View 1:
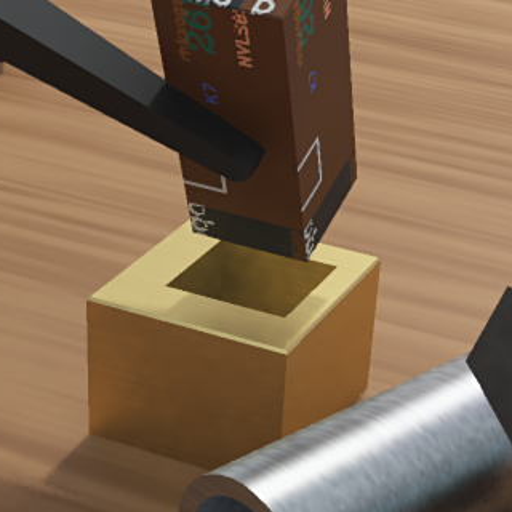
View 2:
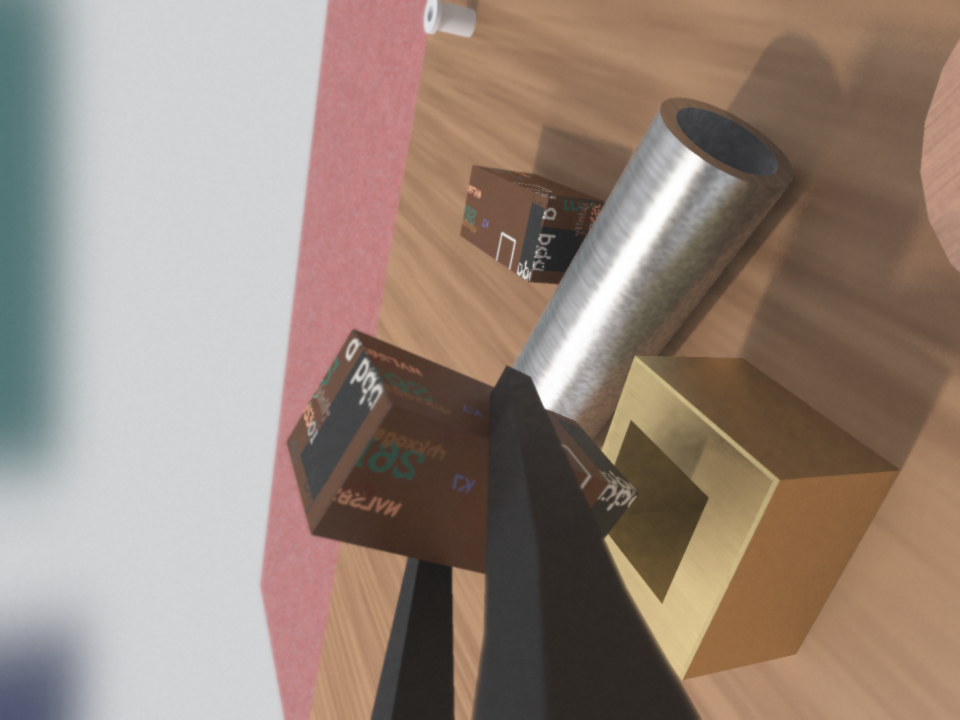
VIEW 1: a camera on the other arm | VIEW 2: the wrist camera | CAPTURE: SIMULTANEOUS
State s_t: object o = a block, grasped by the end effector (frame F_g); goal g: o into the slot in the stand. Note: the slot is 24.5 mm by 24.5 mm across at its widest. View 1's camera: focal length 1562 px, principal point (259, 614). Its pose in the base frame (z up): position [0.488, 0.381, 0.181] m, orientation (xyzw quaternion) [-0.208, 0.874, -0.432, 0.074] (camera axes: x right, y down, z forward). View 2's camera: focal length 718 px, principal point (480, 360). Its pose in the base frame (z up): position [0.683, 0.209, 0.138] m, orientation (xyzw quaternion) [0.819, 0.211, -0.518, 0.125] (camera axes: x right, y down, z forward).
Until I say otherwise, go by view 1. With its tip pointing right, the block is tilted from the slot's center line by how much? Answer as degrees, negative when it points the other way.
8
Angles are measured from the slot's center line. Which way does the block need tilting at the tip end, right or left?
Left
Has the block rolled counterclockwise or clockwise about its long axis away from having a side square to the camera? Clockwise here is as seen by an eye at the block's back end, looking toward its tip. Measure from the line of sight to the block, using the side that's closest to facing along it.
clockwise
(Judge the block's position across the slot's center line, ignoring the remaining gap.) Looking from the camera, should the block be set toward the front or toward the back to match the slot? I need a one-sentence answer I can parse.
It should be set toward the back.
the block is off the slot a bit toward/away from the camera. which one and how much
toward, 1.3 mm
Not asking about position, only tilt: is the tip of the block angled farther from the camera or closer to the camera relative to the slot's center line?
farther
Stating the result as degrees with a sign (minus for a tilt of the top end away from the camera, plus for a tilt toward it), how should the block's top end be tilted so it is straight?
-20°
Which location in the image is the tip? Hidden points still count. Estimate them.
(275, 206)
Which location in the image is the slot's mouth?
(252, 276)
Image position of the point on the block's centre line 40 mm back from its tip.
(253, 18)
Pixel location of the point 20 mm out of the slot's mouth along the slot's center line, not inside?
(258, 174)
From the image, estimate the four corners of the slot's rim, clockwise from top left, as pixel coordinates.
(164, 286), (223, 237), (338, 266), (285, 318)
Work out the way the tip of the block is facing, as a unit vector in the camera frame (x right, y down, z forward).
[0.10, 0.54, 0.84]
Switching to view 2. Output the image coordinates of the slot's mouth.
(645, 508)
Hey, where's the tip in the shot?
(571, 502)
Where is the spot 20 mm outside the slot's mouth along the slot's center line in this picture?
(555, 517)
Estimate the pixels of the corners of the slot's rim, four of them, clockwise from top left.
(630, 419), (709, 497), (662, 604), (595, 517)
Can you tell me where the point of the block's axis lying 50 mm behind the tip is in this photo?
(335, 426)
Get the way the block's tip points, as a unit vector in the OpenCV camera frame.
[0.77, 0.34, 0.55]
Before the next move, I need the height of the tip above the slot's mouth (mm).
14.6 mm
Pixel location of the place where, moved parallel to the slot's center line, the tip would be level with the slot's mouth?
(635, 497)
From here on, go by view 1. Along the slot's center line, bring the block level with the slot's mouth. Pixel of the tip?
(271, 280)
